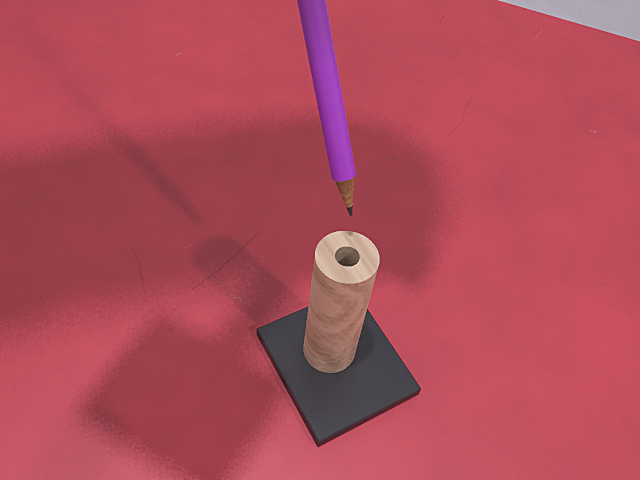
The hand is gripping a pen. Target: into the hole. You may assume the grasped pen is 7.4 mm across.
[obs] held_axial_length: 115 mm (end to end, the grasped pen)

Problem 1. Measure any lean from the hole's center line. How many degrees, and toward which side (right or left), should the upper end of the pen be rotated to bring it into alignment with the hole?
18.6° to the right
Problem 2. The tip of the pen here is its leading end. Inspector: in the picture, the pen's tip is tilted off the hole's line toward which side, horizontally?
Right
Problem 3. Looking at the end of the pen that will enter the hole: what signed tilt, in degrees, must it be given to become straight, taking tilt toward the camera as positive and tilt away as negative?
-20.1°
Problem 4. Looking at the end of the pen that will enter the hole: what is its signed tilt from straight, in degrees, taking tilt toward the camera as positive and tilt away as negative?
20.1°
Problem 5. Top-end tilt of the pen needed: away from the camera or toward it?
The top end needs tilting 20.1° toward the camera.
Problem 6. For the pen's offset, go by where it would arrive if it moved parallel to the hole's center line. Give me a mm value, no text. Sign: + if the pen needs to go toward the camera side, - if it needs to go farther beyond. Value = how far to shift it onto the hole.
7.4
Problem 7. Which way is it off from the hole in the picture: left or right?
Left
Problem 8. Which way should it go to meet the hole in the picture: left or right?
Right
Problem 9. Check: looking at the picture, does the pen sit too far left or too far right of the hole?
Too far left
